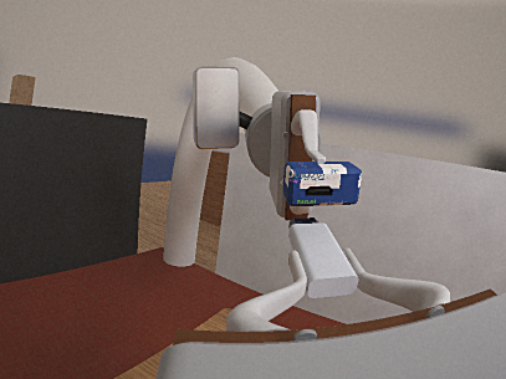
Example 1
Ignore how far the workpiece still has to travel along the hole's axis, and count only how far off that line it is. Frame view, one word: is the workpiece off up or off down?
down
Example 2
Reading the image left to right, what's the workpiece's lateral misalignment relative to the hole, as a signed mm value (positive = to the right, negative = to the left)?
-10.0 mm
